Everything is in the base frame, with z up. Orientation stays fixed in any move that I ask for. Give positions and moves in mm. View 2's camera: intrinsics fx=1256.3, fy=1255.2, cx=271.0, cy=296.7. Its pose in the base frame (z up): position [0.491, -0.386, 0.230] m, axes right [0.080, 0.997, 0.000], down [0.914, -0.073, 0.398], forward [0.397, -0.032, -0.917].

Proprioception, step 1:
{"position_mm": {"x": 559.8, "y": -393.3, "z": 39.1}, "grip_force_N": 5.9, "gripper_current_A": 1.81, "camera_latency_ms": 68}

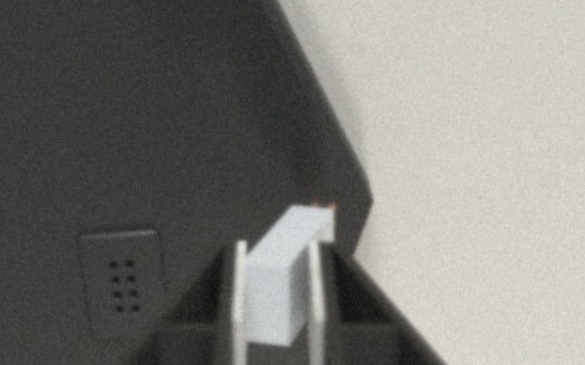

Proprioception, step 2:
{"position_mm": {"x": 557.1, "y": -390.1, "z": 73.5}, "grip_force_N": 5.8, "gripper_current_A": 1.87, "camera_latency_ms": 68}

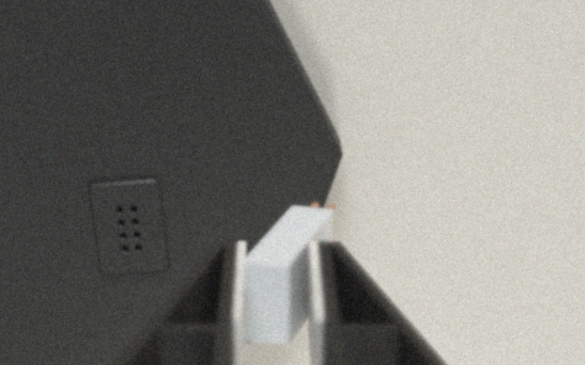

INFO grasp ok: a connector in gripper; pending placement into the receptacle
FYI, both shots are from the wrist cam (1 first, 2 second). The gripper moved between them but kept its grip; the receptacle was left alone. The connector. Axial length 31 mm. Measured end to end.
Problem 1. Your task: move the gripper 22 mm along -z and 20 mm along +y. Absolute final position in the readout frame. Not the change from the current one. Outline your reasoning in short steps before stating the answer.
Now at {"x": 557.1, "y": -390.1, "z": 73.5}
Move by {"x": 0.0, "y": 20.0, "z": -22.0}
x: 557.1 + 0.0 = 557.1
y: -390.1 + 20.0 = -370.1
z: 73.5 - 22.0 = 51.5
Final answer: {"x": 557.1, "y": -370.1, "z": 51.5}
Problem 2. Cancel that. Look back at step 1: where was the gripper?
{"x": 559.8, "y": -393.3, "z": 39.1}
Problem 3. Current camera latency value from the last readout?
68 ms
